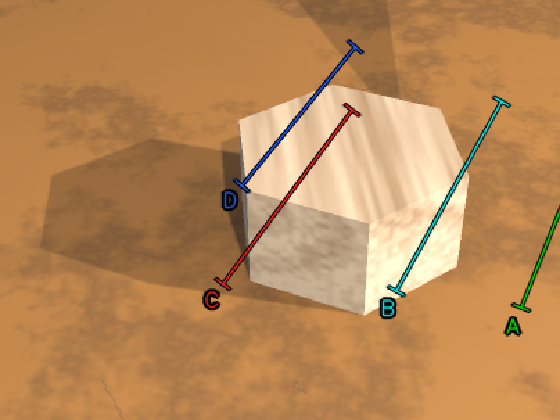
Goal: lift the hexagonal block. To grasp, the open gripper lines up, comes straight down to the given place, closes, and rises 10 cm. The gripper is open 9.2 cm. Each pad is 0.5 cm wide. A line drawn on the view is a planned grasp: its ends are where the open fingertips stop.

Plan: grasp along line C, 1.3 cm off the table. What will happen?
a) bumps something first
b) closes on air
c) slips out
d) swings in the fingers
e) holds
e
